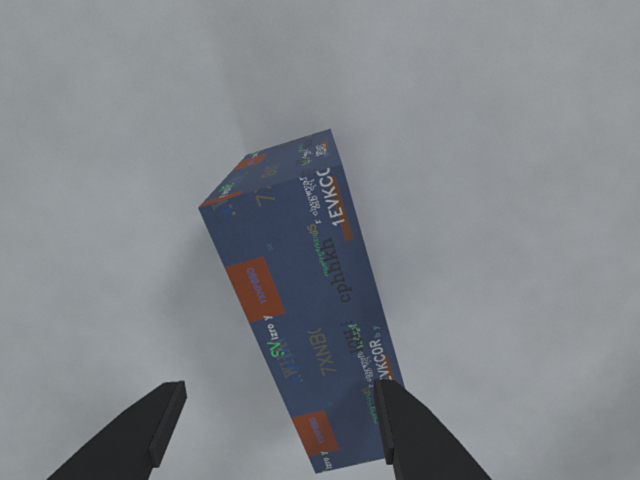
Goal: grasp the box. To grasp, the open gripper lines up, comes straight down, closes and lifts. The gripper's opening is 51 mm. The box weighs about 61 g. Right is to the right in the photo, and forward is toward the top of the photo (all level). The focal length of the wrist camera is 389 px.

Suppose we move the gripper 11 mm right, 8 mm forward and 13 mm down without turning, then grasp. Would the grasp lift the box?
Yes

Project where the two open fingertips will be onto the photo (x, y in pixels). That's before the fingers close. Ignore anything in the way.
(233, 336) and (406, 334)

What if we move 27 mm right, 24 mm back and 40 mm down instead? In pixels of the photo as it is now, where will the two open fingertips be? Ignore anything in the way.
(294, 360) and (424, 359)

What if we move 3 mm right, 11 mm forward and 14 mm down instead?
(206, 325) and (378, 323)

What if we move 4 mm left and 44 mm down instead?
(211, 303) and (347, 302)

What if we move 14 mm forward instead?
(179, 345) and (376, 343)

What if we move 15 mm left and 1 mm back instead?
(132, 390) and (319, 388)

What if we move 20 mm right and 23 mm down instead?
(269, 337) and (425, 335)

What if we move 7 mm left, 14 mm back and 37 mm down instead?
(203, 345) and (340, 343)
